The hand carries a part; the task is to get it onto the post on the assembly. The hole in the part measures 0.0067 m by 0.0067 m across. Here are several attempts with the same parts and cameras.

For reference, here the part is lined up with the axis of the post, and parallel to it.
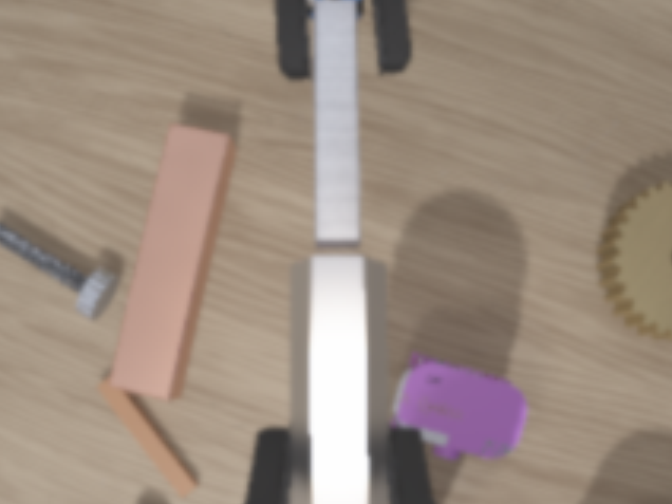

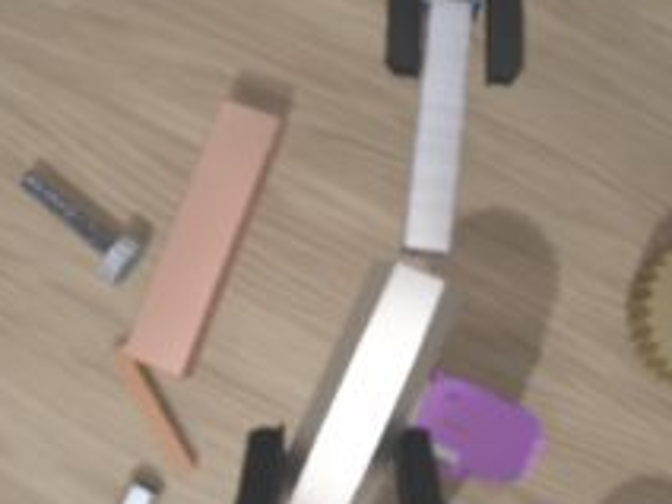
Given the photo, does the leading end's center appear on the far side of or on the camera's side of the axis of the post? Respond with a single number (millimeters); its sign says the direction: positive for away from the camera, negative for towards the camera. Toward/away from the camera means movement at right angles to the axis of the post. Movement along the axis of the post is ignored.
4
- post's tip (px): (423, 253)
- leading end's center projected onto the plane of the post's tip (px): (420, 259)

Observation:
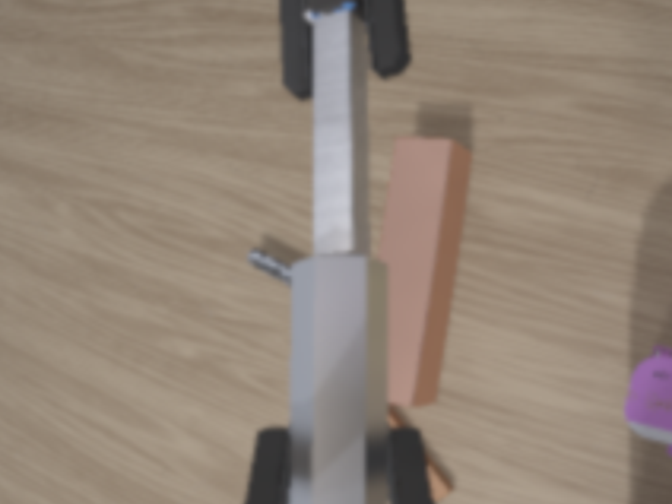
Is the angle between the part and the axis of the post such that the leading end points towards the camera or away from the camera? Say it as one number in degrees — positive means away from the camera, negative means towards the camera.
0
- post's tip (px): (342, 256)
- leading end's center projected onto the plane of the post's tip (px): (340, 254)

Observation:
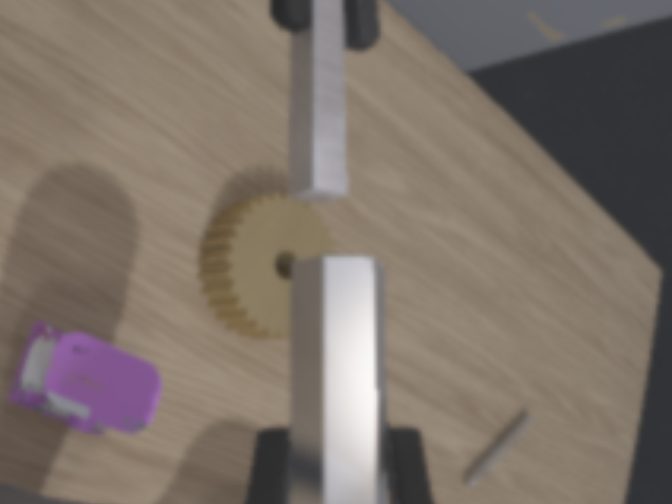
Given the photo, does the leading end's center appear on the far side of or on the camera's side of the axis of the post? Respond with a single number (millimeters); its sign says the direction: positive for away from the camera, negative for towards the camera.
-4
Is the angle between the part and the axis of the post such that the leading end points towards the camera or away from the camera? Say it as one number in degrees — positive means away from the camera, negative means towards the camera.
0
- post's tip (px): (317, 195)
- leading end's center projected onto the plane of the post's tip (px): (337, 189)

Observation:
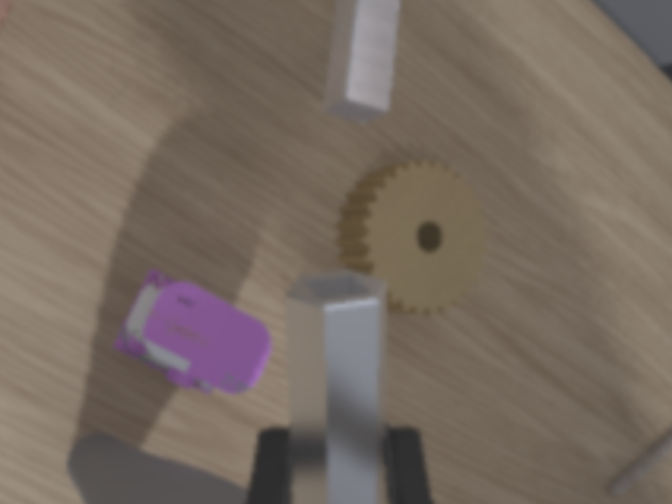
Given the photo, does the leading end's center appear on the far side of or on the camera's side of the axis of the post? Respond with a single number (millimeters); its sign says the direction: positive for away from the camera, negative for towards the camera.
5
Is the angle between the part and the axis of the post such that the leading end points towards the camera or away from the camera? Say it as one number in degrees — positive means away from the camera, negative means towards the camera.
-29
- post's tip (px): (355, 111)
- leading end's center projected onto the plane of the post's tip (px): (355, 123)

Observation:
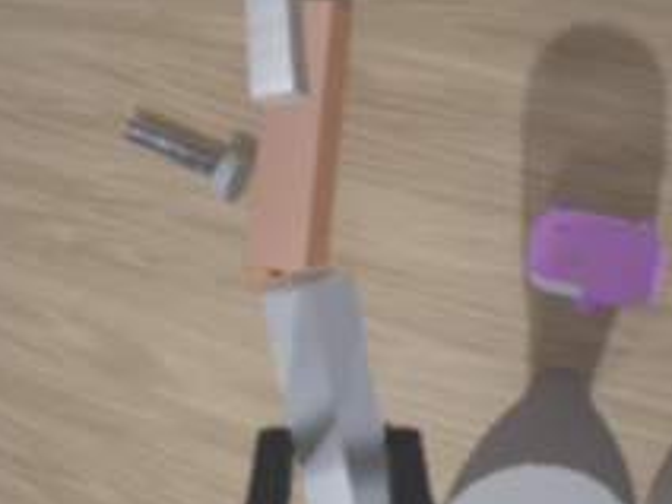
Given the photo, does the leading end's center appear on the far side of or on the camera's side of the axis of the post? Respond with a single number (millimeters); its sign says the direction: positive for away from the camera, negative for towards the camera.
0
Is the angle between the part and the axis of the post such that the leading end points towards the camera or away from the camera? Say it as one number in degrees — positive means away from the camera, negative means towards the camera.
-13
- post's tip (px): (280, 98)
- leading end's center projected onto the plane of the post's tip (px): (290, 97)

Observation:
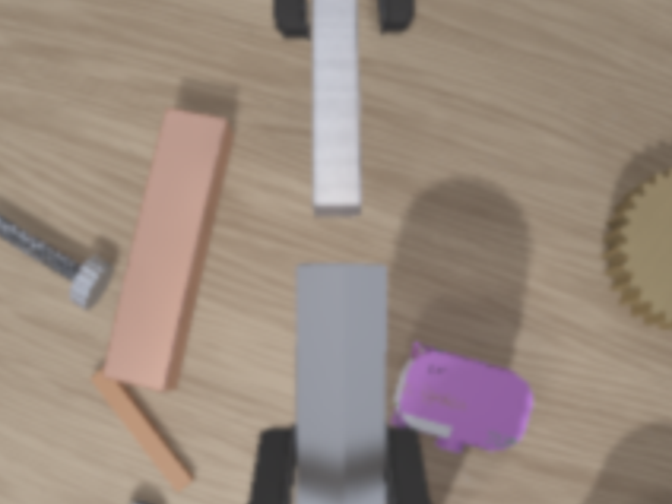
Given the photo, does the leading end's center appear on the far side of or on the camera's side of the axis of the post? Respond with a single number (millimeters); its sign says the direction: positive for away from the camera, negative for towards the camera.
4
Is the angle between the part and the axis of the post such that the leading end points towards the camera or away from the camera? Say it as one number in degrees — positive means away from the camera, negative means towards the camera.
-9
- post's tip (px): (337, 210)
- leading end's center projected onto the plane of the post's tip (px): (339, 218)

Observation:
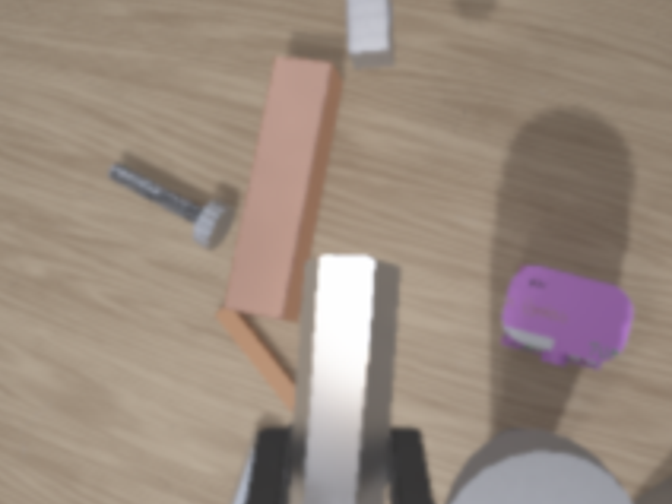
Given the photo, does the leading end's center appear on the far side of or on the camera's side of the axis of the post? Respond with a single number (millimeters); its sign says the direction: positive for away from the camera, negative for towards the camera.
-1
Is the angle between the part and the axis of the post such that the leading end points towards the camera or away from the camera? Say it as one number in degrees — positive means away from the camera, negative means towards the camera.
-2
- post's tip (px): (371, 59)
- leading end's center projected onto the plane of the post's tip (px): (349, 57)
